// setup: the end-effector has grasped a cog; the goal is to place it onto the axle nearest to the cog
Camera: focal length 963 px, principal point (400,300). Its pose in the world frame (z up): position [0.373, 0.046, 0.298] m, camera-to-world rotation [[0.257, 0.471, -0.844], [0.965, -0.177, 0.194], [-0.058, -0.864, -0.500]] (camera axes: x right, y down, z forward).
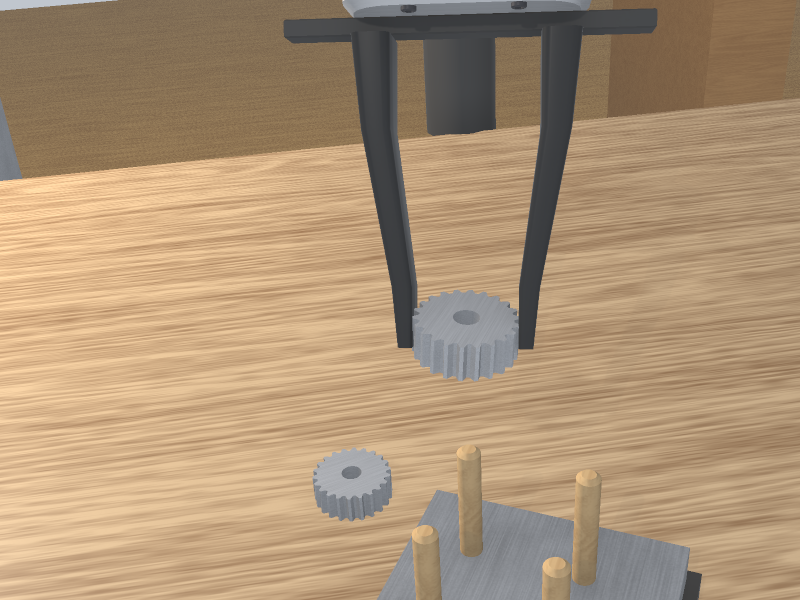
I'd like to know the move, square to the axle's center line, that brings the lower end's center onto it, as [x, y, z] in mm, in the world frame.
[3.0, -0.6, 0.0]
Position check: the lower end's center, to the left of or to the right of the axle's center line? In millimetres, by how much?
0.3 mm left
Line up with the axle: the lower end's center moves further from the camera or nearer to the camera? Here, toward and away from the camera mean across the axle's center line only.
Nearer
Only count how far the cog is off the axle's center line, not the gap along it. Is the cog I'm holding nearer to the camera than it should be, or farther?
It's farther than it should be.
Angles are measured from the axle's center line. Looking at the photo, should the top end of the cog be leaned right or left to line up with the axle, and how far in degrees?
Left, 4°
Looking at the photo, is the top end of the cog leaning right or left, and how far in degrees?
Right, 4°
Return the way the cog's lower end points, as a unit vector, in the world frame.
[-0.04, -0.05, -1.00]
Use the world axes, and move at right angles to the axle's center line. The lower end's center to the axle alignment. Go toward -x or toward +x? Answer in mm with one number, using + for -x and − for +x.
-3.0
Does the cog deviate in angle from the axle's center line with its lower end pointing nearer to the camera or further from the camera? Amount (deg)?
1° further
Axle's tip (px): (468,449)
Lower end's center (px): (464,349)
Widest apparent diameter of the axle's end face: 14 px
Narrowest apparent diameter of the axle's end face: 9 px
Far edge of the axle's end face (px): (468,444)
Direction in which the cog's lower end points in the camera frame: [-0.01, 0.85, 0.52]
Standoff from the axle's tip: 40.0 mm
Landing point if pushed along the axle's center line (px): (467,443)
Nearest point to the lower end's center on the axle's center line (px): (466,354)
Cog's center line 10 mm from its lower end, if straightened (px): (464,324)
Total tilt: 4°
